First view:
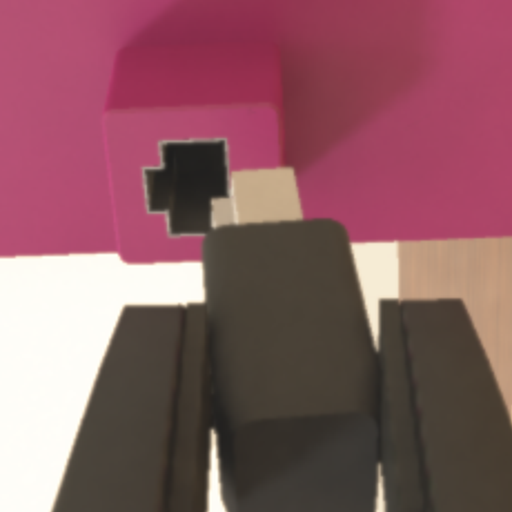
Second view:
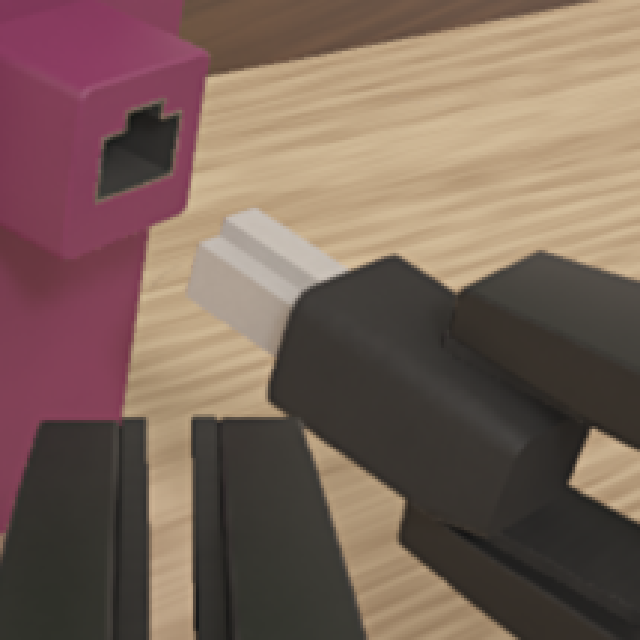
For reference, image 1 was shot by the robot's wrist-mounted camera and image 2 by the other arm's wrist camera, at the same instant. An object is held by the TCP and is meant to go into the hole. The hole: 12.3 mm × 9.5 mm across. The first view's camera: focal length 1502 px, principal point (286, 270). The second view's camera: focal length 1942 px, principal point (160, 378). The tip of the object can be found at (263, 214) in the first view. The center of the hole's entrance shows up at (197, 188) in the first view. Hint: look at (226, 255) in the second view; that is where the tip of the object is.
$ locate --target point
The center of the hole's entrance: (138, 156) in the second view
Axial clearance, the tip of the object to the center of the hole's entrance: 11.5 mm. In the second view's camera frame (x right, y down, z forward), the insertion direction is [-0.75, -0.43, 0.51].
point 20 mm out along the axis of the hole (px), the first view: (188, 282)
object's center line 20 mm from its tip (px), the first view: (280, 323)
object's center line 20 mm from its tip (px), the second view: (366, 349)
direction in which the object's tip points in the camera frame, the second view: [-0.71, -0.52, 0.48]
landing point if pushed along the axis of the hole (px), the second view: (147, 214)
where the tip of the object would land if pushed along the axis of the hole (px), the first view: (263, 163)
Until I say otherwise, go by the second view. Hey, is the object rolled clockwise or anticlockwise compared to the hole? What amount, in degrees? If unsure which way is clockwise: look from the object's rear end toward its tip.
2° clockwise
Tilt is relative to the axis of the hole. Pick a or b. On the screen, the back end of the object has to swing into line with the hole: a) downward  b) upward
b
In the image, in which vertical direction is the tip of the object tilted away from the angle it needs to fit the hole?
Up
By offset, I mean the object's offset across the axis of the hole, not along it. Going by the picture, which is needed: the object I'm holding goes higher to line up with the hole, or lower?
higher
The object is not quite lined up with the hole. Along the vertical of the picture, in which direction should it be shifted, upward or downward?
Upward
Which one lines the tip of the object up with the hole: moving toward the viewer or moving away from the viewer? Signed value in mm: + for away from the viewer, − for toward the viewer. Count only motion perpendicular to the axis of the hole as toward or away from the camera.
-7
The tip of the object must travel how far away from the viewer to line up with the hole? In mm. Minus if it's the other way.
-7
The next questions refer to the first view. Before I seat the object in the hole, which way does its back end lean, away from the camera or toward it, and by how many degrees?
Away from the camera, by 2 degrees.
